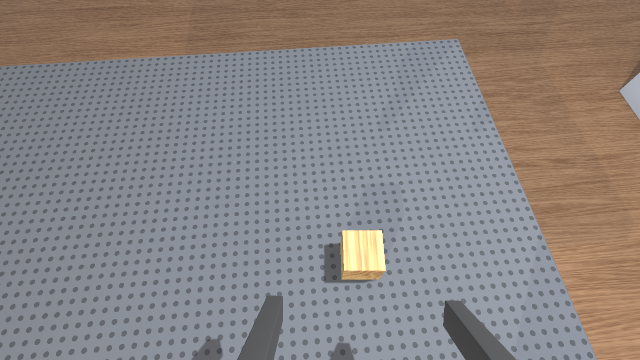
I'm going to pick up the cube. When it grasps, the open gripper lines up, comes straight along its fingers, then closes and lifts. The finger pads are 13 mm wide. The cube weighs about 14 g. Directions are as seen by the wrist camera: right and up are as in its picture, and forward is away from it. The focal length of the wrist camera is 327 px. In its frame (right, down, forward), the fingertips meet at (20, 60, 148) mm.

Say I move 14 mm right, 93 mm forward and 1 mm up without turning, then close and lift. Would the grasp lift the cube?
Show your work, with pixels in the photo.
Open fingertips: (315, 258) and (414, 260)
Their height above the table: 13 mm
Way in: clear.
The fingers overlap it by 20 mm from their tips.
Width at the pads: 28 mm
Once gripped, the pads press on it head-on.
Weight: about 14 g
Center of mass: (361, 255)
The pads can hold that.
Answer: Yes

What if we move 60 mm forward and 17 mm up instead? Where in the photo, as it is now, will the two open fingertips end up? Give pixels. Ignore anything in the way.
(293, 245) and (408, 248)

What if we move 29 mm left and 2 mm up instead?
(218, 303) and (378, 308)

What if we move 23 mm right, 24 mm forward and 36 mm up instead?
(331, 223) and (469, 227)

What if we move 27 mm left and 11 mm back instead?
(215, 318) and (388, 323)

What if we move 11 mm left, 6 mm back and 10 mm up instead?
(255, 291) and (423, 295)

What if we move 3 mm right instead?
(288, 309) and (449, 313)

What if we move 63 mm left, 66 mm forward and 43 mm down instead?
(199, 334) and (310, 337)

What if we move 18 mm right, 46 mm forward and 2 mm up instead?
(321, 274) and (444, 278)
